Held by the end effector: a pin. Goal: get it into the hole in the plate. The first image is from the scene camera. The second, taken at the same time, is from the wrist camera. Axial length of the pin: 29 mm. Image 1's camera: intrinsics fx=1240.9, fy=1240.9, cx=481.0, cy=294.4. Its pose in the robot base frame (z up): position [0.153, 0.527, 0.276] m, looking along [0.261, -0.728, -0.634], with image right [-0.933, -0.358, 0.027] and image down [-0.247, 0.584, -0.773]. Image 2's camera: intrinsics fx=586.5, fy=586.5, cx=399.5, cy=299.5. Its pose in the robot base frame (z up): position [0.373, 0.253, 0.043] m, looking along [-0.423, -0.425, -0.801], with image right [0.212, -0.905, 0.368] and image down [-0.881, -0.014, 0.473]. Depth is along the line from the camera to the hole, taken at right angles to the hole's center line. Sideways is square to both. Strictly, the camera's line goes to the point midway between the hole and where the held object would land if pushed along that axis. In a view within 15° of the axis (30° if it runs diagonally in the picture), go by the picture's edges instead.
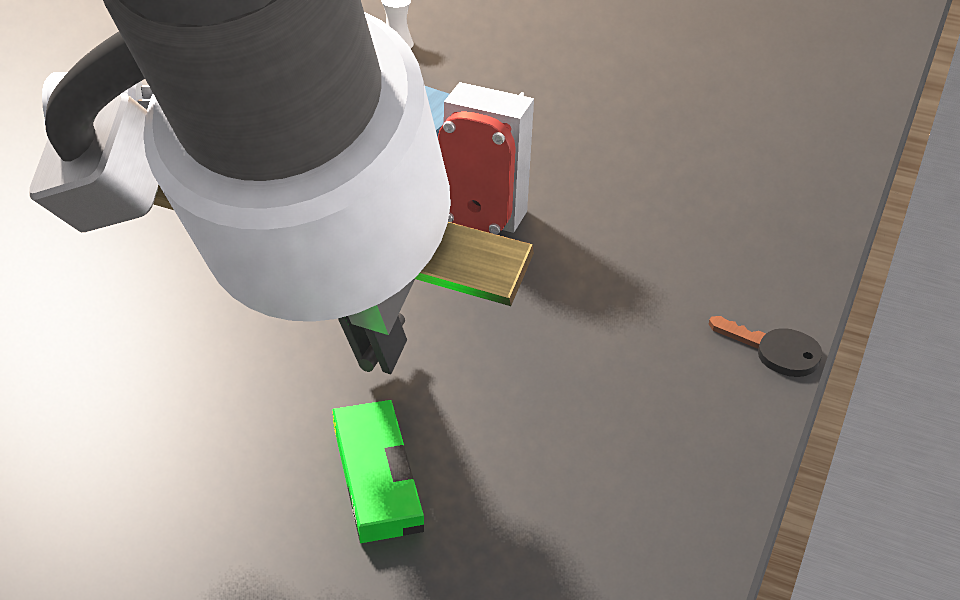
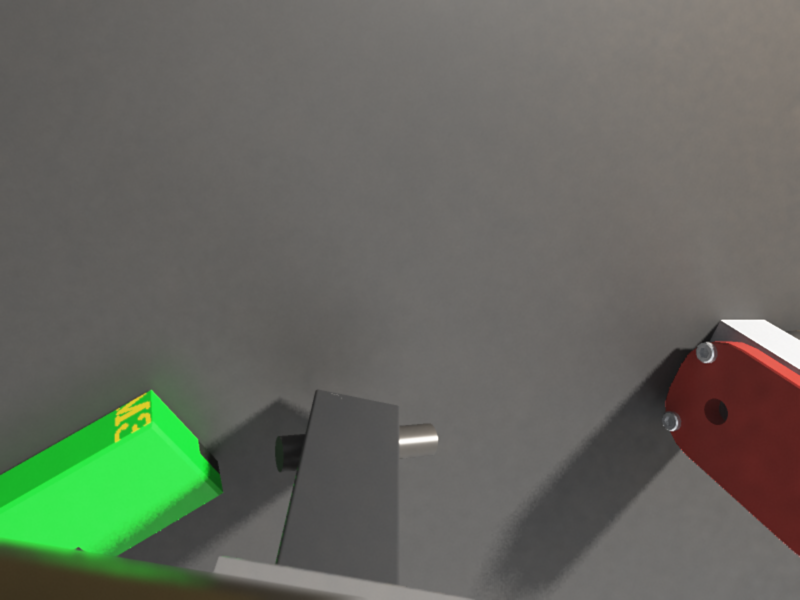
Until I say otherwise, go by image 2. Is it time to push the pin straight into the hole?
Yes. It's lined up and straight, so guide it straight in.
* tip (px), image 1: (398, 318)
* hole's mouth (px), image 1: (474, 206)
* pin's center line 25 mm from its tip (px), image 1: (370, 359)
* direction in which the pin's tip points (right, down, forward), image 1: [0.36, -0.58, 0.73]
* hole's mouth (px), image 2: (715, 411)
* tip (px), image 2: (430, 439)
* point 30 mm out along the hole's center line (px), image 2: (625, 420)
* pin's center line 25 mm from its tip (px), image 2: (301, 451)
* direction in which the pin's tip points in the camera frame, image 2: [0.91, 0.01, 0.43]
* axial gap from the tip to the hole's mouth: 79.8 mm
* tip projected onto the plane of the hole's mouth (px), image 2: (715, 411)
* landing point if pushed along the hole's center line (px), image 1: (474, 206)
